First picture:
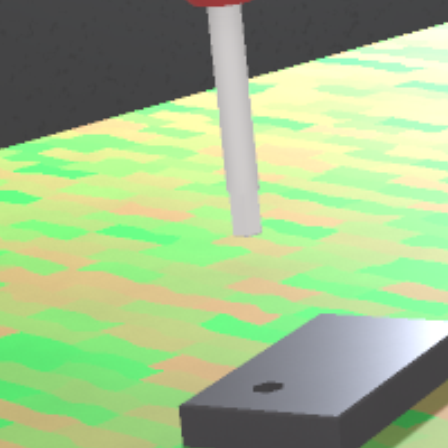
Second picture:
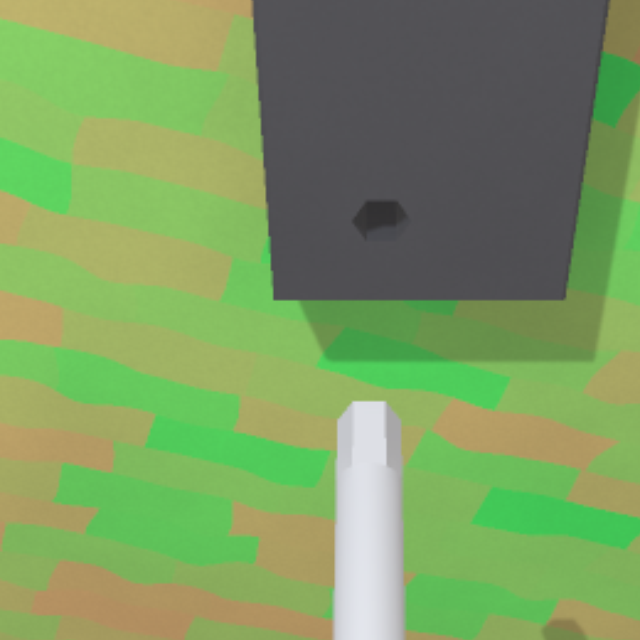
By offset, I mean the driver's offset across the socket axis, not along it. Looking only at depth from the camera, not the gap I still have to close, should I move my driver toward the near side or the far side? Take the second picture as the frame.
Toward the far side.
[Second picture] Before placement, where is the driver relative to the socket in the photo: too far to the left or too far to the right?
It's too far to the left.
